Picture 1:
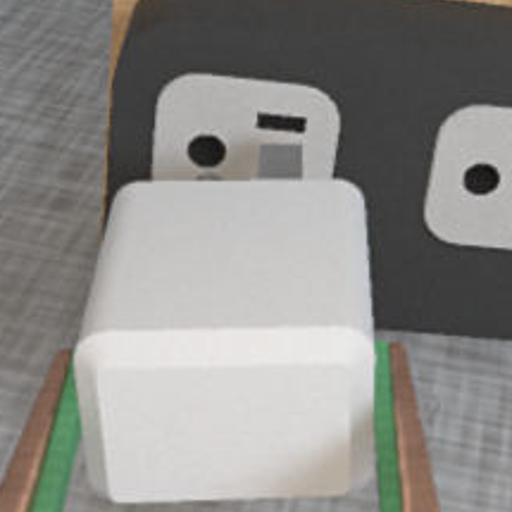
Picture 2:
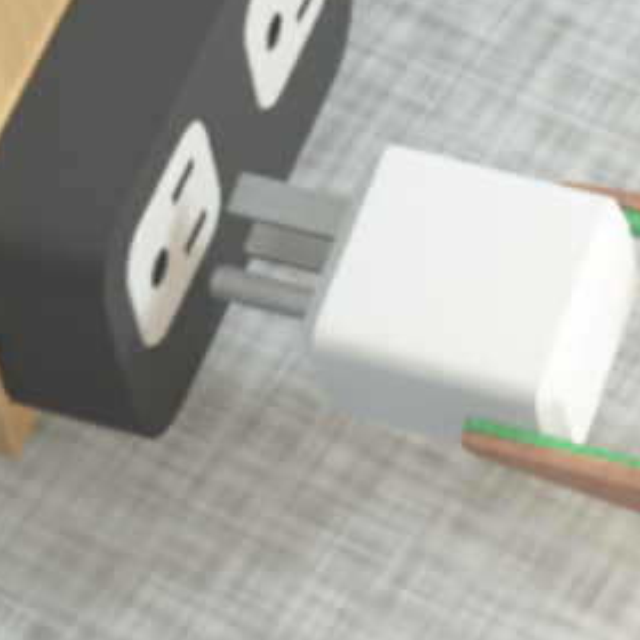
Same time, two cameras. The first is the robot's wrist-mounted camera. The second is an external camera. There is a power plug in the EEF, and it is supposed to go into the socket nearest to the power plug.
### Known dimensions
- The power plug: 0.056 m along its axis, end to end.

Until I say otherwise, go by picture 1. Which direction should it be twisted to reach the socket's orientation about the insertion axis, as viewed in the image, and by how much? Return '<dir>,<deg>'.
clockwise,8
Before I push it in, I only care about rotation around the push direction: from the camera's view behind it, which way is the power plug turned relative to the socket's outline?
Counterclockwise
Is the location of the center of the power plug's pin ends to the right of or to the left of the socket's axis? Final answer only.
right
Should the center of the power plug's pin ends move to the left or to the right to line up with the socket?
left
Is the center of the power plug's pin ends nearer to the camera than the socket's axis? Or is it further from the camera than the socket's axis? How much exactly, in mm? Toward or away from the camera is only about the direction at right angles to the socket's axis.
0.6 mm further
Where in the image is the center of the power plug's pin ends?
(248,184)
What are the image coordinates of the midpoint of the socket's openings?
(244,155)
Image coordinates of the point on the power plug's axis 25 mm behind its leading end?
(240,278)
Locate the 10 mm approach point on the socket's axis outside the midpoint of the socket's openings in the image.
(241,187)
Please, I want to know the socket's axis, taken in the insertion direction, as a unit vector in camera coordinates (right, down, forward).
[-0.07, -0.48, 0.87]
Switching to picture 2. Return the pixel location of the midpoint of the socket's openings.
(175,235)
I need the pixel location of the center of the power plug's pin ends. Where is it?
(229,244)
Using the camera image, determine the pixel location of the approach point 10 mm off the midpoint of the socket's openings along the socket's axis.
(240,251)
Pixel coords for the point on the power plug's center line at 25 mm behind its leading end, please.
(393,286)
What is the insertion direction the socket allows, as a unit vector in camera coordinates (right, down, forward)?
[-0.95, -0.23, 0.19]
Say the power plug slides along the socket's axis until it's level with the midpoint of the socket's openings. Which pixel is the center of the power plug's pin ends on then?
(178,231)
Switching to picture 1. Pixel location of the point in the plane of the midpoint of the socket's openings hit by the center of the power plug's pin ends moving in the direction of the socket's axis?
(250,158)
